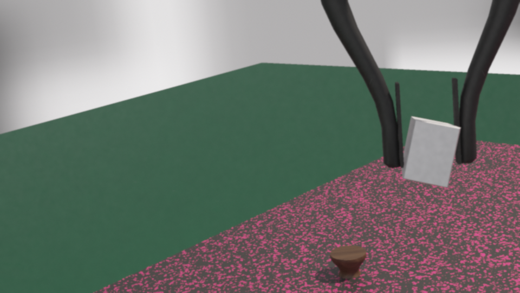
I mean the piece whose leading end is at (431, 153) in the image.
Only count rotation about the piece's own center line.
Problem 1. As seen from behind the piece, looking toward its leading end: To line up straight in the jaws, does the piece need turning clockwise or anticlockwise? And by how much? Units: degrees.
15° clockwise

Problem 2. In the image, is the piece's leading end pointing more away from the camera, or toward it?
toward

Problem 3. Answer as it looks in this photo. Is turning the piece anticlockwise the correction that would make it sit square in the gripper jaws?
yes

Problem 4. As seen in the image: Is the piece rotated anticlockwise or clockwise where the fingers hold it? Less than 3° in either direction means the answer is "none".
clockwise

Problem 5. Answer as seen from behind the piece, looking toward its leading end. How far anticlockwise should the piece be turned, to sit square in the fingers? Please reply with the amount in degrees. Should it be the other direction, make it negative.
-15
